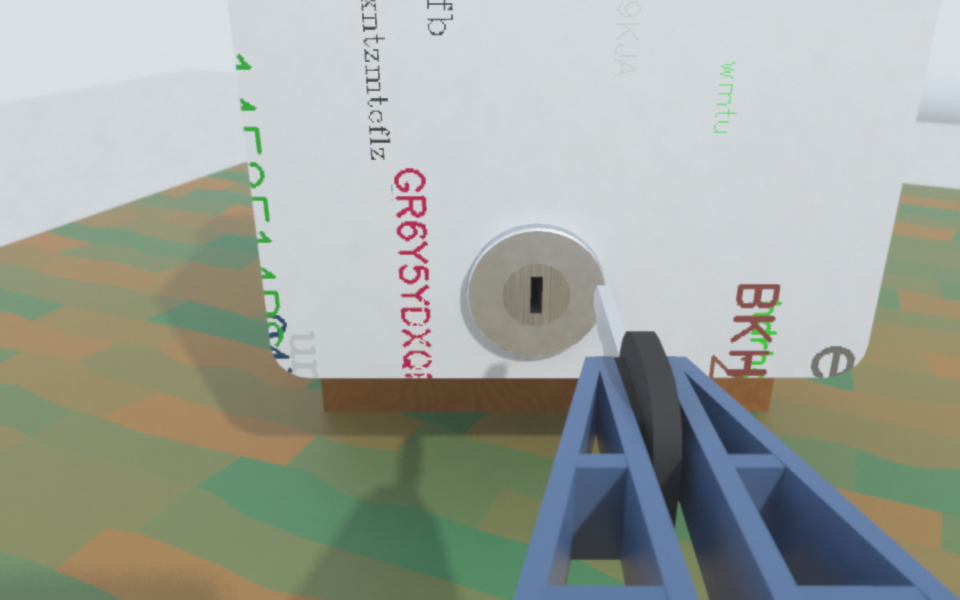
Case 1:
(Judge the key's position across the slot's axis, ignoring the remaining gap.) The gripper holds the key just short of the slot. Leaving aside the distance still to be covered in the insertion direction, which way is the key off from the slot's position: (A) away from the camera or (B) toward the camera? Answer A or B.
B
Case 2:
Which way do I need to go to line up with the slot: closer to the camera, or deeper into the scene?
Deeper into the scene.
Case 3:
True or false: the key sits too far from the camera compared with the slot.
False
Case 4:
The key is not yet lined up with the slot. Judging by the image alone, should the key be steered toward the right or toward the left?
Toward the left
